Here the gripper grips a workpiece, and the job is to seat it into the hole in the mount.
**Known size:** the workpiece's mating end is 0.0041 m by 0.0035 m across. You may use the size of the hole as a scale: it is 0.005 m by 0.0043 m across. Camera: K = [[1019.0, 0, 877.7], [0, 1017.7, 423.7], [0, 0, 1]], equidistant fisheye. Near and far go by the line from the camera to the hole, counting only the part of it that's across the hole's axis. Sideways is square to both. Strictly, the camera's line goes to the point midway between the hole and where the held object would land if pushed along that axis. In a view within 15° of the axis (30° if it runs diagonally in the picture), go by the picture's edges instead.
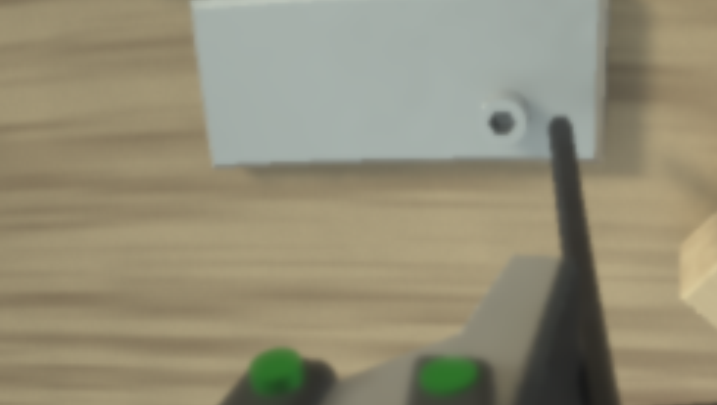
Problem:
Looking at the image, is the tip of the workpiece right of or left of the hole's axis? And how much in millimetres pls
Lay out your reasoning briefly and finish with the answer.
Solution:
Leading end at x=560, y=125, hole at x=502, y=123
Gap along the axis ≈ 2.1 mm
Pushed straight in, it lands at x=561, y=120
Its miss has a component of 54.8 px right
Scale that way ≈ 5.87 px/mm
Offset = 54.8 / 5.87 = 9.3 mm
Answer: Right, 9.3 mm
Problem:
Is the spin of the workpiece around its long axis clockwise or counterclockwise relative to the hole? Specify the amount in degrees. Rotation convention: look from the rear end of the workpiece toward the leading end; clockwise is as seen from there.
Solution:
Can't tell exactly from this view: somewhere between 7 degrees clockwise and 24 degrees counterclockwise. I'd look again from closer, or from another side.
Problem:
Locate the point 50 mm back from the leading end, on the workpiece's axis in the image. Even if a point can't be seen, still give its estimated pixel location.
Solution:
x=579, y=270
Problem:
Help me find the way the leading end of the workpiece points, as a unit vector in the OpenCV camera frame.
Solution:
[-0.31, -0.60, 0.73]
